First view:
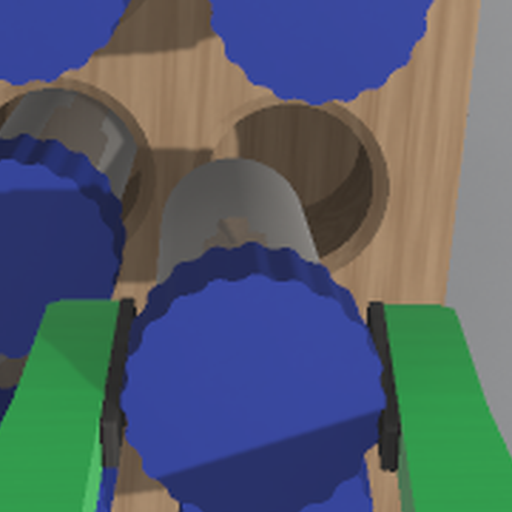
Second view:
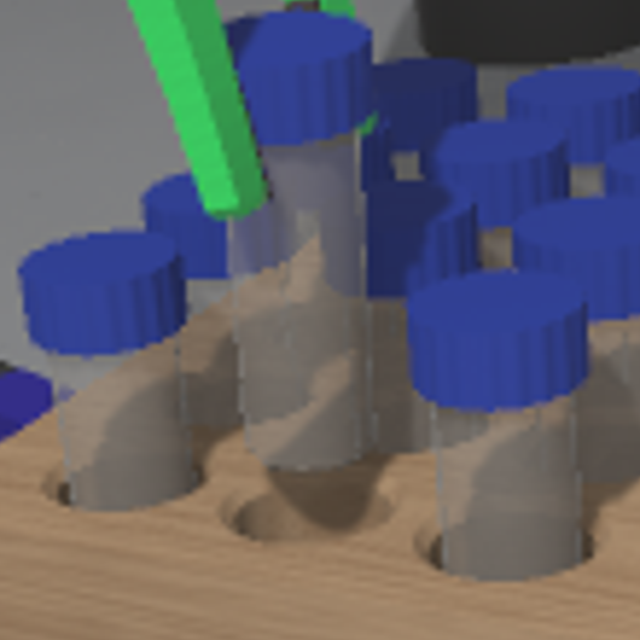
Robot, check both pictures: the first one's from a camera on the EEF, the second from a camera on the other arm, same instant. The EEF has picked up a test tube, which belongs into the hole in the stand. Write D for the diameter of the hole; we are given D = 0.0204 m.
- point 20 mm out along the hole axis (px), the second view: (295, 357)
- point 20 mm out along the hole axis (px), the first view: (294, 244)
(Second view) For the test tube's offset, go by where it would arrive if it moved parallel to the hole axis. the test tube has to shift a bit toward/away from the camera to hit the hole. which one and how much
toward, 7.4 mm
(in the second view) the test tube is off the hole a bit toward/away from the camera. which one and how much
away, 7.4 mm
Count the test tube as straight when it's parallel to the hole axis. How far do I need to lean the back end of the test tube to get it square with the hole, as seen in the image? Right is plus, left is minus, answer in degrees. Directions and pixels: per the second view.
-2°
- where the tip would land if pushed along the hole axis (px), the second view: (314, 477)
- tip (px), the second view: (310, 445)
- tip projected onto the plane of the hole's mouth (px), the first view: (233, 213)
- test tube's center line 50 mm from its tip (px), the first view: (251, 380)
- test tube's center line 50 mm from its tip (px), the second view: (285, 74)
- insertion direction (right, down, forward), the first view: [0.00, -0.32, 0.95]
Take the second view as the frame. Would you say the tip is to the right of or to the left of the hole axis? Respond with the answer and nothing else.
right
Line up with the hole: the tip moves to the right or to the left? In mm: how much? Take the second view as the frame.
left, 0.7 mm
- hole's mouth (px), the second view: (311, 502)
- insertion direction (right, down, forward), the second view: [0.10, 0.89, 0.44]
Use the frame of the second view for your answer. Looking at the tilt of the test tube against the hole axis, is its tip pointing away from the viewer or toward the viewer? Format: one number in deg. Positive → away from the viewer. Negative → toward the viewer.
+4
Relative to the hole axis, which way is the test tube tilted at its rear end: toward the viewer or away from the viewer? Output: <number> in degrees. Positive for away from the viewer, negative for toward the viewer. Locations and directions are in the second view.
-4
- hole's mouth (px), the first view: (290, 189)
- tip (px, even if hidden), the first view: (232, 225)
